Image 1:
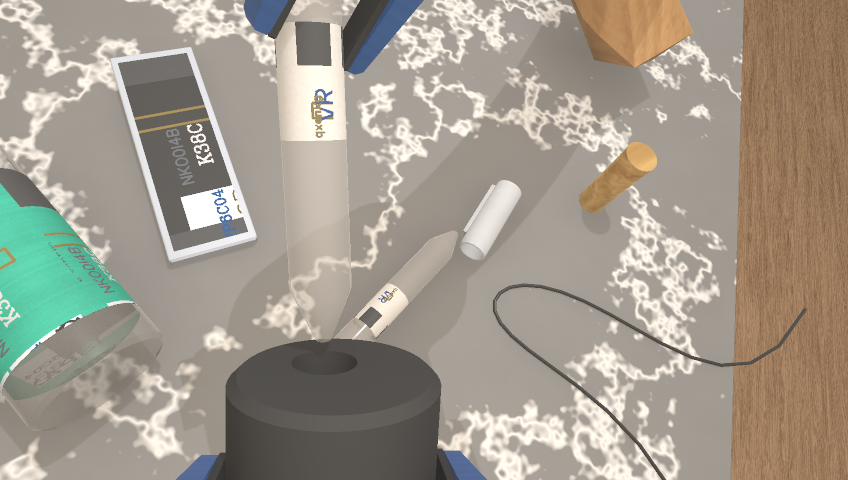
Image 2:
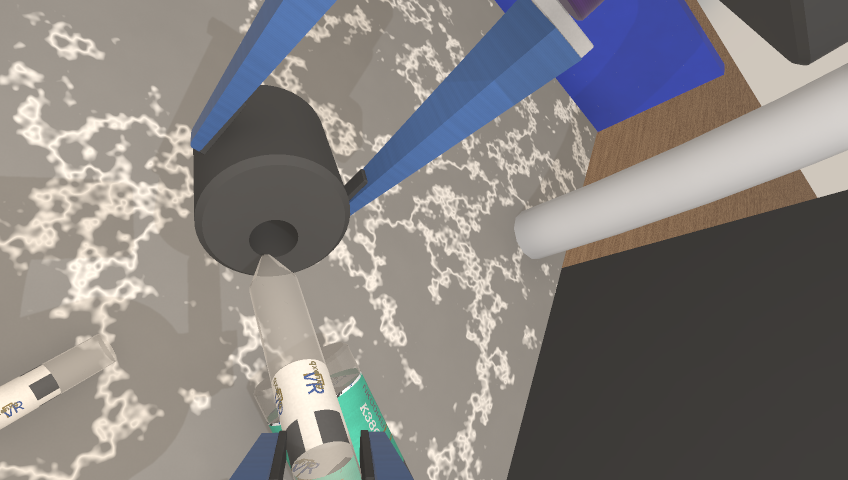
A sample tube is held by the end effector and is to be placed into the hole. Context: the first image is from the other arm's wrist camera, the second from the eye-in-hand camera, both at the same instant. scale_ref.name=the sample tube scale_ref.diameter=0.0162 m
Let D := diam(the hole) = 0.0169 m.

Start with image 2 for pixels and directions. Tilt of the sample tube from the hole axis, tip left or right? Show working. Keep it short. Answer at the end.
Tip at (266, 258)
50 mm back along its center line: (297, 369)
If it were straight, that would be at (283, 371)
The difference has a component of 14.2 px right
At about 3.57 px/mm, that's 14.2 / 3.57 = 4.0 mm
Its rear end leans asin(4.0 / 50) = 5° that way, so its tip points left
Final answer: left
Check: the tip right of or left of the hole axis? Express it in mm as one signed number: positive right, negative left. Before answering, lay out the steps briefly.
Tip at (266, 258), hole at (274, 239)
Gap along the axis ≈ 4.0 mm
Pushed straight in, it lands at (265, 251)
Its miss has a component of 10.7 px left
Scale that way ≈ 2.91 px/mm
Offset = 10.7 / 2.91 = 3.7 mm
Final answer: -3.7
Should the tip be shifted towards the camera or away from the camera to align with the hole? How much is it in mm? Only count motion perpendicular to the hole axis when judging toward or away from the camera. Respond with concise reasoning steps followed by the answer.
Image 2: tip at (266, 258), hole at (274, 239)
Image 1: tip at (323, 339), hole at (324, 362)
Let g be the gap along the axis, d the offset away from image 2's camera, and s the offset to the right in image 2
s ≈ -3.7 mm
In image 2 it looks 6.4 mm out along the axis: 0.63 g + 0.77 d + 0.01 s = 6.4
In image 1 it looks 6.0 mm out along the axis: 0.93 g + 0.28 d - 0.24 s = 6.0
Solving: g = 4.0 mm, d = 5.1 mm
Final answer: towards, 5.1 mm
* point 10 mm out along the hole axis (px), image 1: (325, 325)
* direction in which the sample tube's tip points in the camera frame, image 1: [0.01, 0.98, 0.21]
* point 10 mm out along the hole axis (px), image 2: (277, 257)
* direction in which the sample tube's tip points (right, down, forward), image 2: [-0.37, -0.63, 0.69]
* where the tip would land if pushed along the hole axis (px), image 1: (323, 353)
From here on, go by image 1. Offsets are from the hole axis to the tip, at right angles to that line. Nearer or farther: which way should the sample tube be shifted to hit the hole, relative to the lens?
Nearer
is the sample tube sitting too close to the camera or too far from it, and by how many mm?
too far from the camera, 6.2 mm
